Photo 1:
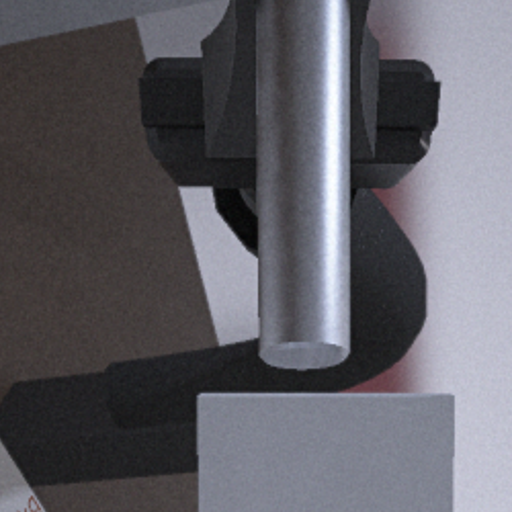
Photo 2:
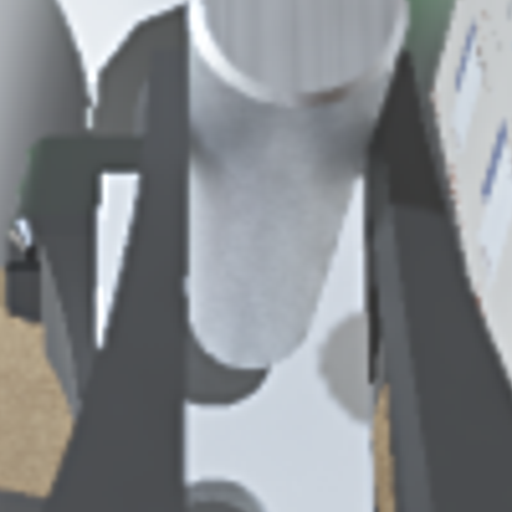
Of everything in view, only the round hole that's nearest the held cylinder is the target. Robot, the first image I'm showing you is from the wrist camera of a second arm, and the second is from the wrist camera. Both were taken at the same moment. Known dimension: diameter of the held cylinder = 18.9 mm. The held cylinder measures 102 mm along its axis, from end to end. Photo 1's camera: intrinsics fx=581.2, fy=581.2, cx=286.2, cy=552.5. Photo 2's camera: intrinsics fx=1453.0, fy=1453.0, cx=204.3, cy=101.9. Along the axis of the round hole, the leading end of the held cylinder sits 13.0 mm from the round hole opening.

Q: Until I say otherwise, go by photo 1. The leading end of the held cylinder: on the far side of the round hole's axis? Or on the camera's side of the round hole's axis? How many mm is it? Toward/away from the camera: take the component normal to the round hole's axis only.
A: 3.6 mm to the camera's side

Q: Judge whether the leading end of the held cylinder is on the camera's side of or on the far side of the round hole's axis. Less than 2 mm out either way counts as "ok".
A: camera's side
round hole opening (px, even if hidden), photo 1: (327, 424)
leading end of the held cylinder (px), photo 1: (303, 359)
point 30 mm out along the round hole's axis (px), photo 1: (327, 284)
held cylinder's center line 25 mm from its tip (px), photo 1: (303, 236)
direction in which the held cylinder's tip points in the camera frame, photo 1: [0.01, 1.00, 0.07]
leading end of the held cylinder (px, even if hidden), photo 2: (250, 308)
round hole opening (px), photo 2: (214, 347)
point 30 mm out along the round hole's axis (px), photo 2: (218, 302)
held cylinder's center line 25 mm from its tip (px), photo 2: (258, 260)
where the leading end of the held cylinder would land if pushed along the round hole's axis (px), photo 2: (247, 327)
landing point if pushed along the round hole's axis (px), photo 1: (304, 421)
